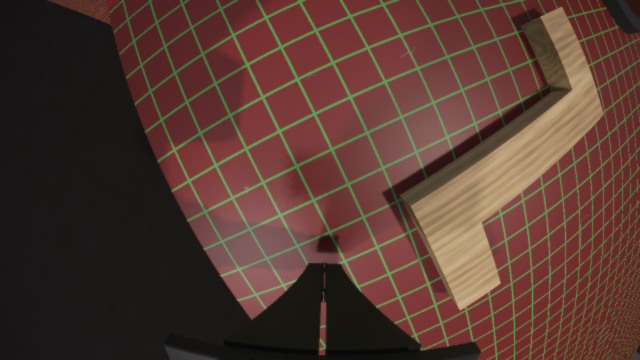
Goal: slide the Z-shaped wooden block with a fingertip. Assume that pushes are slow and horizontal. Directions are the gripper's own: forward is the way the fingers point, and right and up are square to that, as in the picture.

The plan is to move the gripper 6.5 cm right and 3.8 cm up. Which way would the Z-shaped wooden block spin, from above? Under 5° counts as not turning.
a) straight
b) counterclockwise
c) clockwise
a
